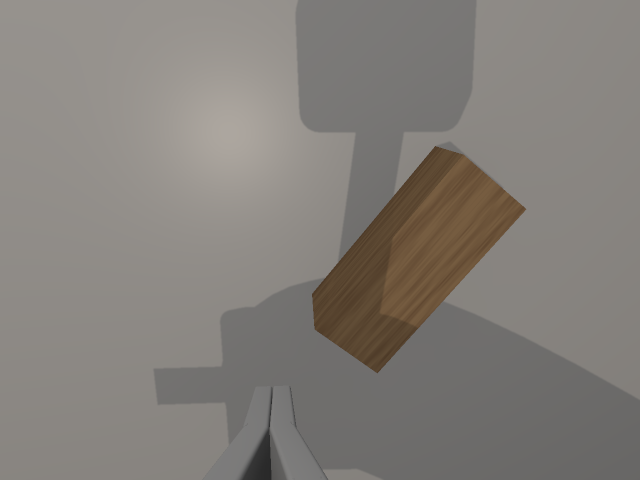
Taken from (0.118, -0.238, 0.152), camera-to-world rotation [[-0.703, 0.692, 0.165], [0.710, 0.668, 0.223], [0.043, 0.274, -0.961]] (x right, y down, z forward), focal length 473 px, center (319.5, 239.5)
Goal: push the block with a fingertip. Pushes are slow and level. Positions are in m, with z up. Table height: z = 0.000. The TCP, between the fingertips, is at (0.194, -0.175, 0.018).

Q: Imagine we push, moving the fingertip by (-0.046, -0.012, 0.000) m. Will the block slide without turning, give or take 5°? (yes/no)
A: no

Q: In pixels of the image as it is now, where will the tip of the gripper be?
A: (348, 300)

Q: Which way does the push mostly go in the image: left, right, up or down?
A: up

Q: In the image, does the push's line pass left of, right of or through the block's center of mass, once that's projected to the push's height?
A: Left of it

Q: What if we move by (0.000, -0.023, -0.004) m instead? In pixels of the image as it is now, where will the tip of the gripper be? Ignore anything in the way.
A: (222, 369)
